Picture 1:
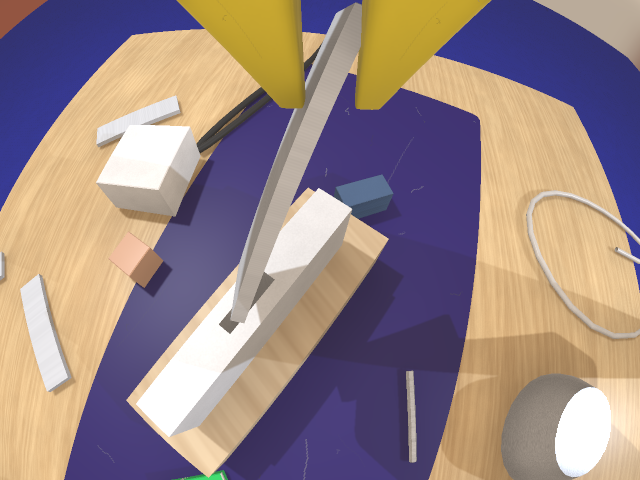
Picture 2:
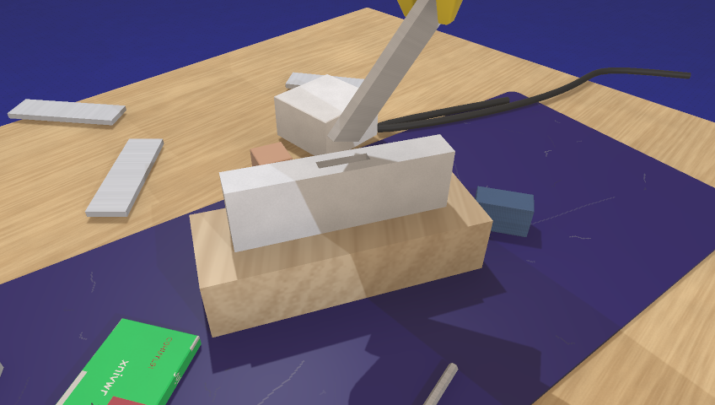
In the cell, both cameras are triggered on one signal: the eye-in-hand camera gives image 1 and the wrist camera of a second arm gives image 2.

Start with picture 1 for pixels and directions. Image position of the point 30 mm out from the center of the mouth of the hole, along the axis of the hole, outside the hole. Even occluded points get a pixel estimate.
[229, 275]
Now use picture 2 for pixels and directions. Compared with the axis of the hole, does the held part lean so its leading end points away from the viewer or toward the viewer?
toward
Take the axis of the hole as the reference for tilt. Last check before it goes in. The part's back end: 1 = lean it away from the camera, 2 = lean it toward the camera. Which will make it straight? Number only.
2
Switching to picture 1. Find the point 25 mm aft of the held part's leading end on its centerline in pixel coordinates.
[260, 234]
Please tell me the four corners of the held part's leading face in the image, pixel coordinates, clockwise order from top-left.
[238, 266], [250, 269], [244, 323], [230, 320]
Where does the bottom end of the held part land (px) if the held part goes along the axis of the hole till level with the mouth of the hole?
[246, 301]
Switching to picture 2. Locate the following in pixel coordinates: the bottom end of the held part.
[343, 139]
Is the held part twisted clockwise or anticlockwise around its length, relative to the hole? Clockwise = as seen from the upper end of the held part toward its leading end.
anticlockwise
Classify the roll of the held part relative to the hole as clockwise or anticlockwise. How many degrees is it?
anticlockwise, 34°
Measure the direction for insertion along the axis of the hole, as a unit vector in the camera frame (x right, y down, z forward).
[-0.02, 0.78, 0.62]
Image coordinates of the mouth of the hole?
[343, 160]
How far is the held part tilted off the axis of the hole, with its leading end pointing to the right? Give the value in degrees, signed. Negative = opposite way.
-33
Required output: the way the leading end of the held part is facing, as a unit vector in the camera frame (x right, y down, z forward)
[-0.55, 0.75, 0.36]
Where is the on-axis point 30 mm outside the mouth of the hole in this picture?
[343, 106]
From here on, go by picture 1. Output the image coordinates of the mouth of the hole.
[246, 302]
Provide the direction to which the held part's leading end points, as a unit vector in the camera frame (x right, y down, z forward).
[-0.39, 0.77, 0.50]
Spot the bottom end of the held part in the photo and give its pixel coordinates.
[240, 292]
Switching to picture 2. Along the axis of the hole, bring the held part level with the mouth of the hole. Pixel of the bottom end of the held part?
[343, 160]
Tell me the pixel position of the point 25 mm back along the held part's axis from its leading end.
[372, 96]
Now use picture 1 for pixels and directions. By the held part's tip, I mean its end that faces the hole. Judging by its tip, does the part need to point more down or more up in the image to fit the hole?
up
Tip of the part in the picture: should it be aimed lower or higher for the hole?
higher
